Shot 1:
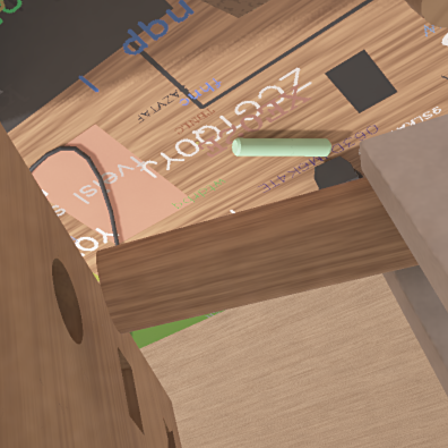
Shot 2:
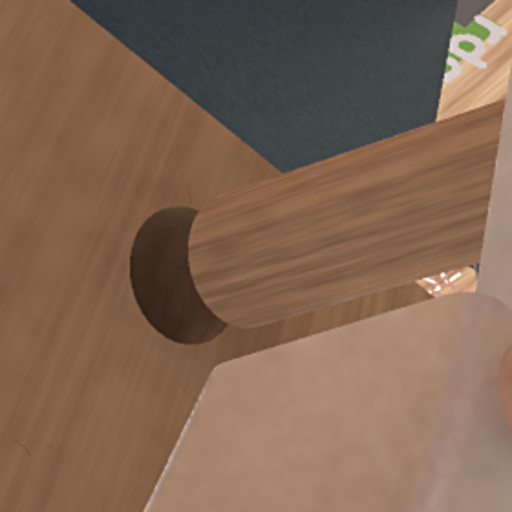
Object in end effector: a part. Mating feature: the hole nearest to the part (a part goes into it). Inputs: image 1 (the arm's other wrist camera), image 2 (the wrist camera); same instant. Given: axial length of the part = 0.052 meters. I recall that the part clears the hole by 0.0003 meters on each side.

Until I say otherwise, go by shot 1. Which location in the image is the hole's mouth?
x=67, y=300

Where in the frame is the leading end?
x=110, y=291

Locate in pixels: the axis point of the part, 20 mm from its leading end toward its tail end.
x=247, y=256

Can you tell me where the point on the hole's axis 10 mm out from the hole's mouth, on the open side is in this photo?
x=131, y=284

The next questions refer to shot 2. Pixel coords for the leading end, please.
x=241, y=259

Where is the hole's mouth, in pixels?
x=187, y=274

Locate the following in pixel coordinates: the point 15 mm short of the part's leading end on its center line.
x=374, y=218

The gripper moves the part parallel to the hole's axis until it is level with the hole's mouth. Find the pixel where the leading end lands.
x=186, y=277

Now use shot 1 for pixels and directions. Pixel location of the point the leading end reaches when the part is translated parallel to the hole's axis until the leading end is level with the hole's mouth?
x=68, y=302

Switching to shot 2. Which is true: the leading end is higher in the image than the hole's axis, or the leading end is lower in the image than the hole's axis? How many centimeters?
0.02 cm lower

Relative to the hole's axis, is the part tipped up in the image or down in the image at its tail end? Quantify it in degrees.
0 degrees

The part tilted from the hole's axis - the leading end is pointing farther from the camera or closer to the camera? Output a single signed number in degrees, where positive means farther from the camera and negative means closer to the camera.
0

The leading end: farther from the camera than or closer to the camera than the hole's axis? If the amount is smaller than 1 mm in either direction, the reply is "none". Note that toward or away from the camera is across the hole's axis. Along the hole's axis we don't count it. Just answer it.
none
